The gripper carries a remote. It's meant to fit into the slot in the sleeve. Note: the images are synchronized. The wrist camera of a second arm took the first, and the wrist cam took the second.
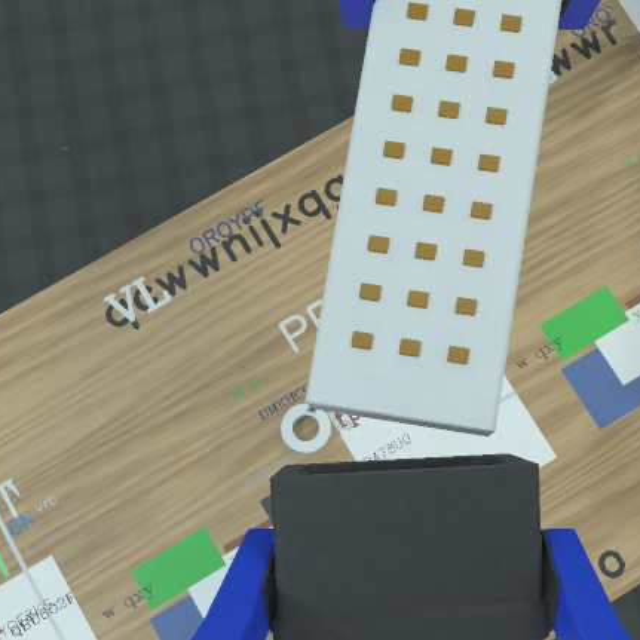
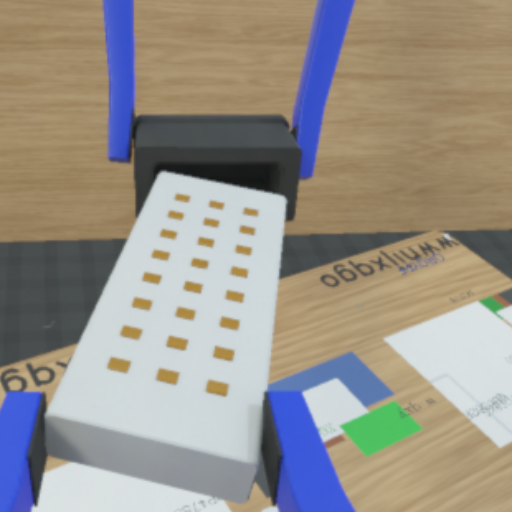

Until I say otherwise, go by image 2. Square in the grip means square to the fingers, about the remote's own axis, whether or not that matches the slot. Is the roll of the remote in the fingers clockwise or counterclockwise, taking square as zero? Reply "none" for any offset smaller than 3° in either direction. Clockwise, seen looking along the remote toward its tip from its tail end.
Clockwise
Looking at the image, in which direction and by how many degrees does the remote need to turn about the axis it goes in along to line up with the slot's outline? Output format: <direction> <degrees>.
counterclockwise 7.3
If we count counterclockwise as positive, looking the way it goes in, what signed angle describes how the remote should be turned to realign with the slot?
7.3°
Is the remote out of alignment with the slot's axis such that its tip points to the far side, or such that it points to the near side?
Near side
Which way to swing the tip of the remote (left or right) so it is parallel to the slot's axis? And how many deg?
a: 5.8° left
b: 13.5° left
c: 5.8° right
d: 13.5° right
b
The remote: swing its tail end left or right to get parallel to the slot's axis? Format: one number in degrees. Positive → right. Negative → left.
13.5
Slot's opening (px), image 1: x=402, y=464
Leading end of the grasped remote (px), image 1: x=400, y=420
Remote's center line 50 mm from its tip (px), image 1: x=431, y=229
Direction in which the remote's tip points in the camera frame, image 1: [-0.16, 0.99, -0.05]
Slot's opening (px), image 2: x=217, y=185
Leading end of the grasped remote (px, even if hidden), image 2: x=219, y=201
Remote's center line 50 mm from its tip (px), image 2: x=197, y=278
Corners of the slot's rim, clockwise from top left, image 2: x=153, y=165, x=282, y=165, x=278, y=205, x=153, y=205
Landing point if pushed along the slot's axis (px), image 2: x=216, y=190
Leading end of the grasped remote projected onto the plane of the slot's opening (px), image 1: x=402, y=464
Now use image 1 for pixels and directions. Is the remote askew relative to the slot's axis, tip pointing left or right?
Left
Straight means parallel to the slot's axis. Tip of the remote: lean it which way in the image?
Right
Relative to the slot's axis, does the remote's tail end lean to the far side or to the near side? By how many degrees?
Far side, 7.3°
